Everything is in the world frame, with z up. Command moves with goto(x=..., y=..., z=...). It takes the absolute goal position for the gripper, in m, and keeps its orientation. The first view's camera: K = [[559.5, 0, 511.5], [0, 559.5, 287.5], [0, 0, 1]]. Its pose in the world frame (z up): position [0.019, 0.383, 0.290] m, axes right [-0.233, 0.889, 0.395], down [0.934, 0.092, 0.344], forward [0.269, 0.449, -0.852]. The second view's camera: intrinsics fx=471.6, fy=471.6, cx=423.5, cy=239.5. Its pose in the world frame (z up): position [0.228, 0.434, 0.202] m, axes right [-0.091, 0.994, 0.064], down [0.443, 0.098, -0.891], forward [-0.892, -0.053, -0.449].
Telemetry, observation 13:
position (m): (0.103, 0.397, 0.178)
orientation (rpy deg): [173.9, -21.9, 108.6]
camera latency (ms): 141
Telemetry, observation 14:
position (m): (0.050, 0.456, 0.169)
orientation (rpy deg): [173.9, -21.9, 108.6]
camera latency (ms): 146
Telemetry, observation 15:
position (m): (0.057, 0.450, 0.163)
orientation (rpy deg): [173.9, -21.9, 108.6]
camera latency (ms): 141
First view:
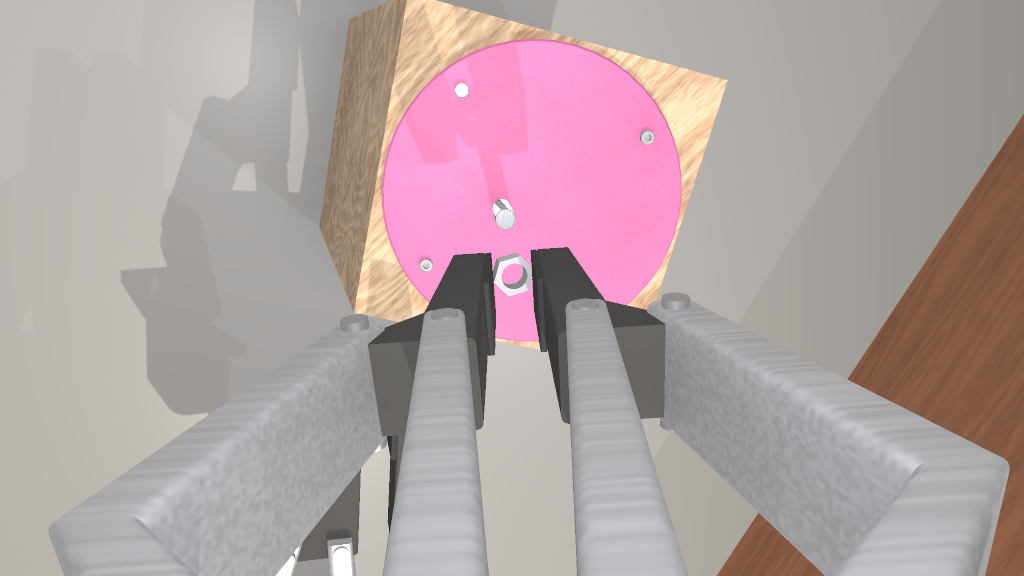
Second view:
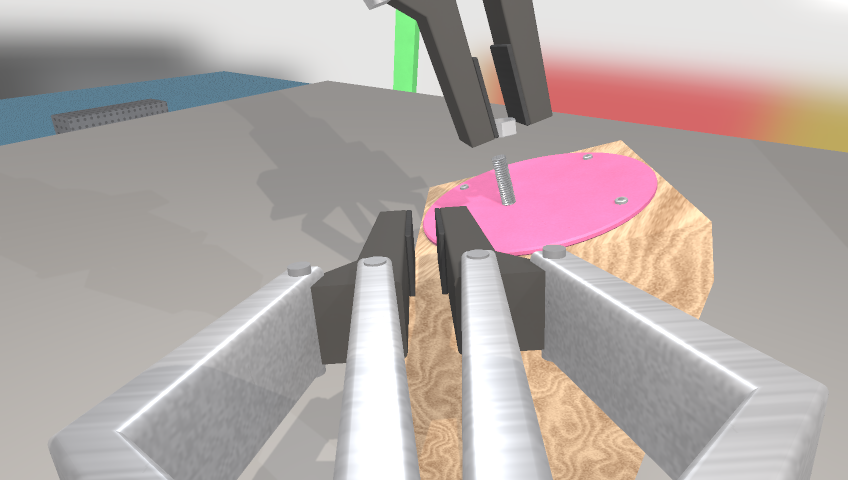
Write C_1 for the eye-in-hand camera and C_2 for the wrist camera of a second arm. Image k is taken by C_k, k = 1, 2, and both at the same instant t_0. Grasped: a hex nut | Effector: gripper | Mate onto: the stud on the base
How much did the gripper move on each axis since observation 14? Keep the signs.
(0.007, -0.006, -0.006)

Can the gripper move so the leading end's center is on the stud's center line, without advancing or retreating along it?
goto(x=0.045, y=0.447, z=0.162)
